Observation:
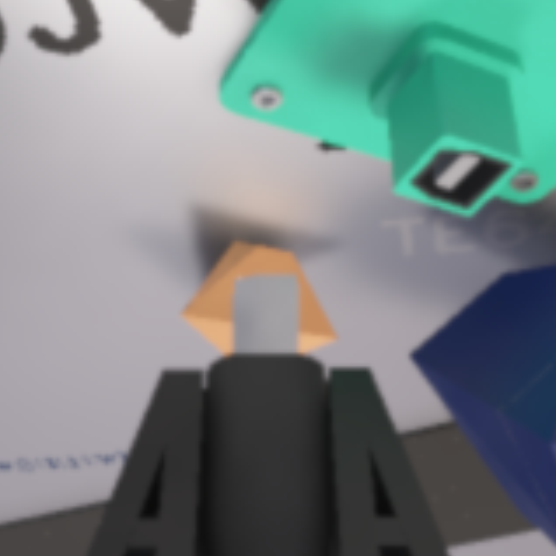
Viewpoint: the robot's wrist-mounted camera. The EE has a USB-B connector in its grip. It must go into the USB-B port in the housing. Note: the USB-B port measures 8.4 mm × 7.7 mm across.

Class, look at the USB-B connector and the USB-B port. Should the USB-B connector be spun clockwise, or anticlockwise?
clockwise
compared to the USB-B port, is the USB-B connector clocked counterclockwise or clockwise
counterclockwise
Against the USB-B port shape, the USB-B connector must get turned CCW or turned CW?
CW
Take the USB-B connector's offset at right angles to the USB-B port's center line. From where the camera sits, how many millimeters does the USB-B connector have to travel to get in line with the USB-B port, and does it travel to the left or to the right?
23.1 mm, to the right
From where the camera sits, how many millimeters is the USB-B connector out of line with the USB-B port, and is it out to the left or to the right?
23.1 mm, to the left
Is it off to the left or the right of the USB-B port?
left
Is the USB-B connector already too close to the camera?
No
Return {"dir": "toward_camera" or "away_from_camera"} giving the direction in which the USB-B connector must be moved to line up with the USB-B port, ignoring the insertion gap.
{"dir": "toward_camera"}
